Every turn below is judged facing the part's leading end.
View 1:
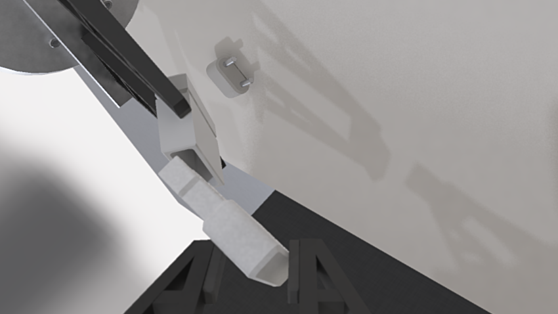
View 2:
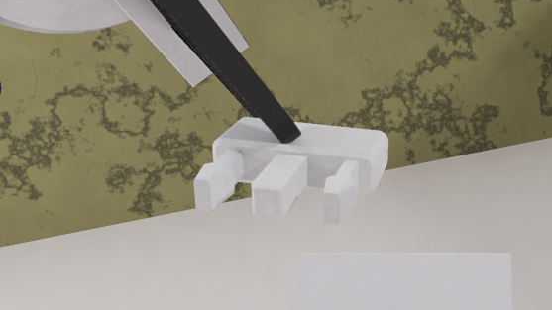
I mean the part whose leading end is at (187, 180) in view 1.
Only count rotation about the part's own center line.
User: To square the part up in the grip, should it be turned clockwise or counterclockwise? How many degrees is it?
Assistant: Counterclockwise, 10°
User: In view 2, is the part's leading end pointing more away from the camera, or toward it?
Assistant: Toward
